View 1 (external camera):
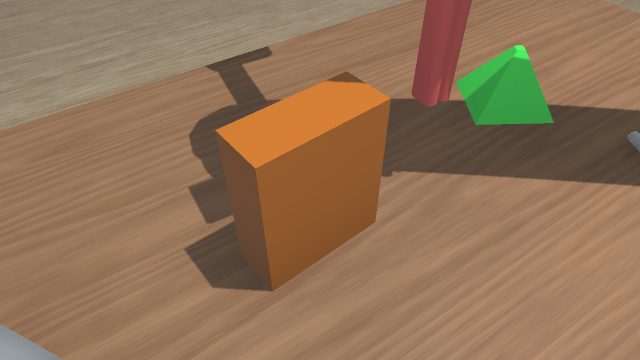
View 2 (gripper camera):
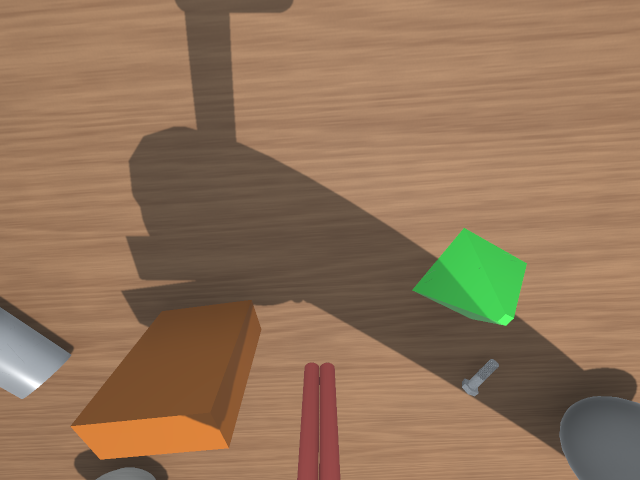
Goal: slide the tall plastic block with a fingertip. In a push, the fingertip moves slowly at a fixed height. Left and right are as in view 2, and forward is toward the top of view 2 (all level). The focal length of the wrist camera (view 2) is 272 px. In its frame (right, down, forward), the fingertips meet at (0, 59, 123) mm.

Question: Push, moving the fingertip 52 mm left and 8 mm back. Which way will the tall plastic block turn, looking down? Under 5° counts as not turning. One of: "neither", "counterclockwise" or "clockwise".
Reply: neither
